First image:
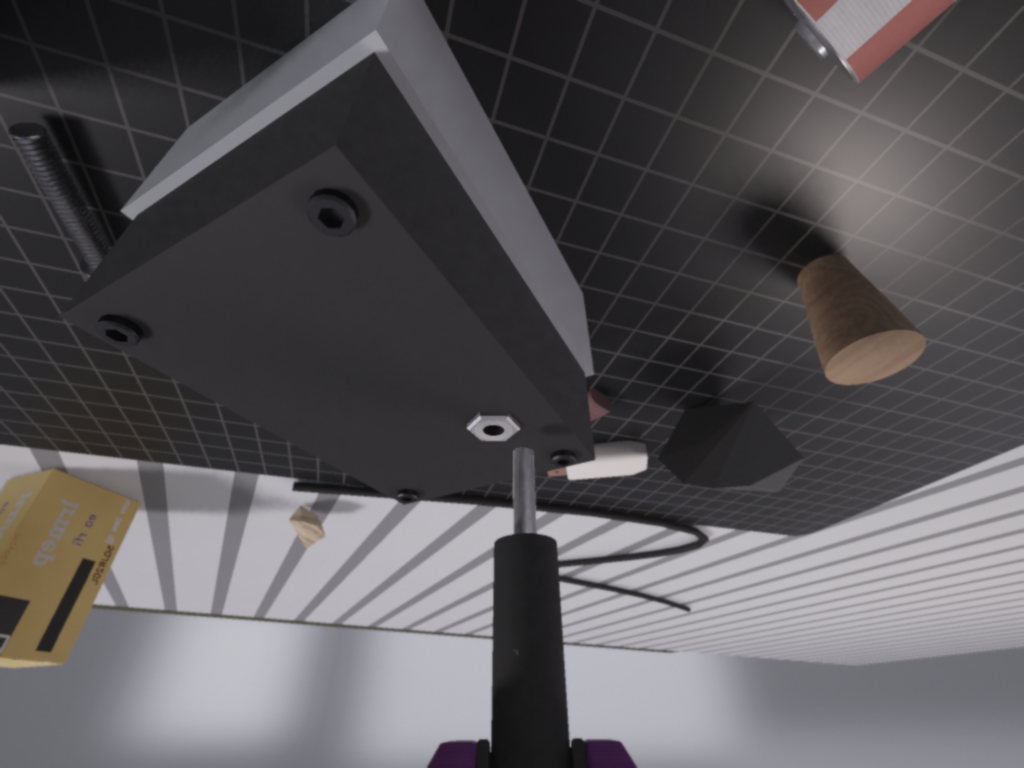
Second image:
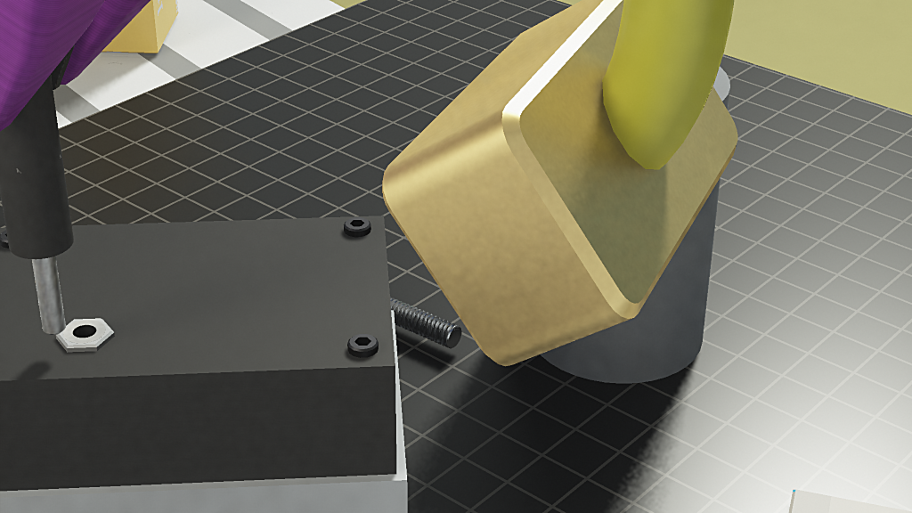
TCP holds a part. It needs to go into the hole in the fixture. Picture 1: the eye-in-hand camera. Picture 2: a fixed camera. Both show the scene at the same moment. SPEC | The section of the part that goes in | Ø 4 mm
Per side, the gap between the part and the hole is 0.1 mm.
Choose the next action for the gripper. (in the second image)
Move the part 5.1 mm right and 3.2 mm away from the camera. Then push it straight in.
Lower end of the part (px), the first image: [523, 449]
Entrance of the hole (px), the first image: [493, 430]
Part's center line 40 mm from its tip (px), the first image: [529, 698]
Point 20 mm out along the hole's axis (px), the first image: [491, 533]
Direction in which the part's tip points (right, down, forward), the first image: [-0.01, -0.81, 0.59]
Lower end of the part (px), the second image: [54, 330]
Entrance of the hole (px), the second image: [84, 331]
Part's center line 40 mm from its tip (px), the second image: [23, 126]
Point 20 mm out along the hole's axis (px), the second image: [71, 235]
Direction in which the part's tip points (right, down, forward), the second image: [-0.01, 0.85, 0.52]
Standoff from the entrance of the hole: 3.2 mm
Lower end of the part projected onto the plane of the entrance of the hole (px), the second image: [57, 345]
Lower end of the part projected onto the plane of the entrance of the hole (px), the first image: [522, 435]
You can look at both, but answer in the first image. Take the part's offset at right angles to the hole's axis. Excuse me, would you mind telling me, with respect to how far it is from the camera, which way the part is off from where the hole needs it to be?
Too far from the camera
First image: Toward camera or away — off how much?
1.9 mm away from the camera.
